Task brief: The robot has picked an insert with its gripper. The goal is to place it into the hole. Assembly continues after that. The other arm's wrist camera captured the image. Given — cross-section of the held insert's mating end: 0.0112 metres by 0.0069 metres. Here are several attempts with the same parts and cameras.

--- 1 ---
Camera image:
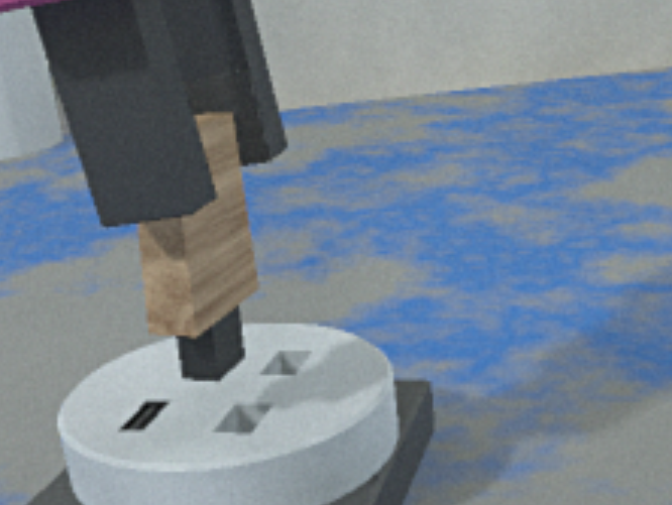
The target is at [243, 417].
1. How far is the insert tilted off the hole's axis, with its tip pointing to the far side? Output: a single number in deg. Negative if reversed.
-2

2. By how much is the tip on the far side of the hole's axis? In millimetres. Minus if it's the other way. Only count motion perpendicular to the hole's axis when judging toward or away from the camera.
1.7

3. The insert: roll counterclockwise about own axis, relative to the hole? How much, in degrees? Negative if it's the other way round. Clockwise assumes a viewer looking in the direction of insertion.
-3

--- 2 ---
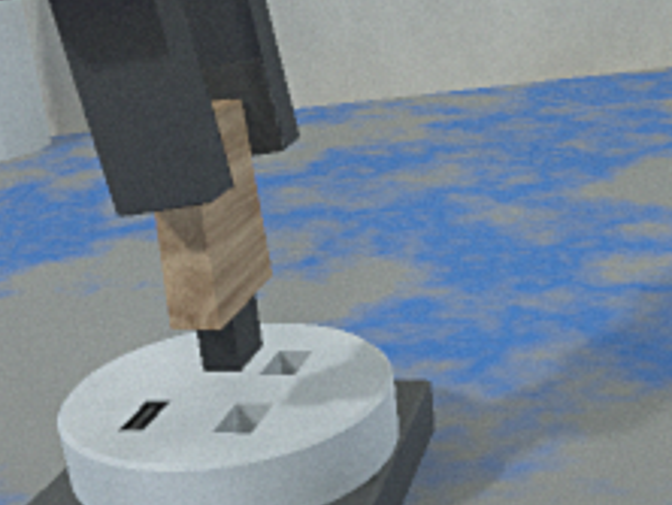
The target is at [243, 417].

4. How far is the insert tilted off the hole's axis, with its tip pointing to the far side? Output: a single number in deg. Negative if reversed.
0

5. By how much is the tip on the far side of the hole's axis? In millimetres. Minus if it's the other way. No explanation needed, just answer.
0.0

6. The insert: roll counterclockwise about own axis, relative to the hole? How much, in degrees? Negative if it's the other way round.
0

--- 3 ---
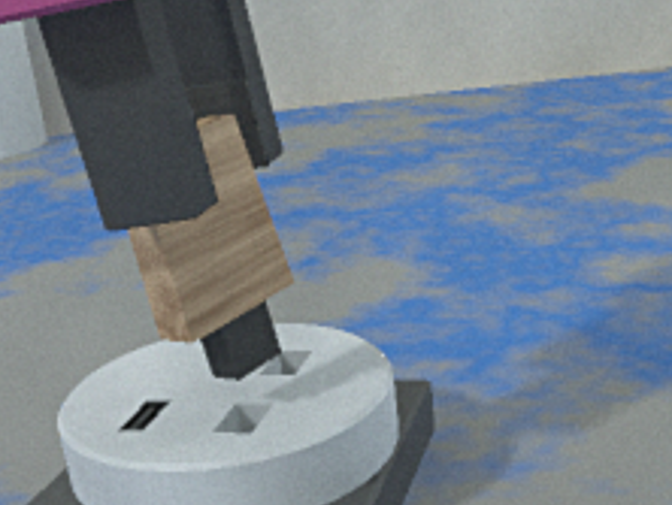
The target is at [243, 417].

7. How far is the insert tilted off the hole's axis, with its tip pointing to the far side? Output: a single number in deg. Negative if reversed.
-2

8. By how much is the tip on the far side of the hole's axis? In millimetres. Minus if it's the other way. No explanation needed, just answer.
4.7

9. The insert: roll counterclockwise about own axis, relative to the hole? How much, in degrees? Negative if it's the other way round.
-26

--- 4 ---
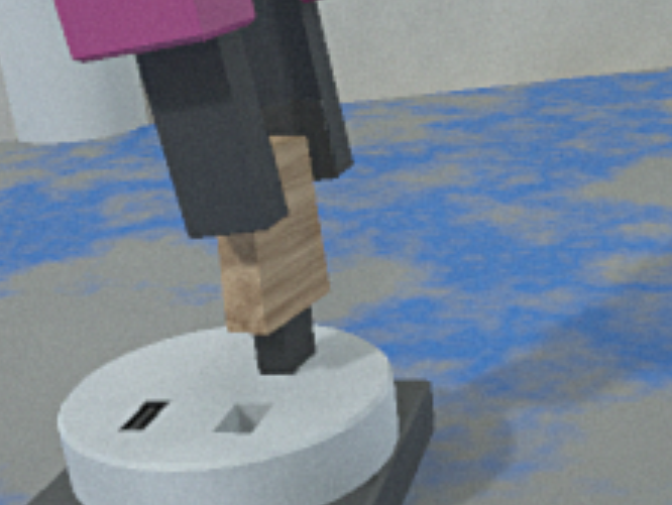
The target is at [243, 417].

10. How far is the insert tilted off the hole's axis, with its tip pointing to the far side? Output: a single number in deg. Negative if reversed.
-2

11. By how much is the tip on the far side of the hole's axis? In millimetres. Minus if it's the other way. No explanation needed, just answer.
21.1

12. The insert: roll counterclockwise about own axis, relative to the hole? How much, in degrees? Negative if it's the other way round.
-11
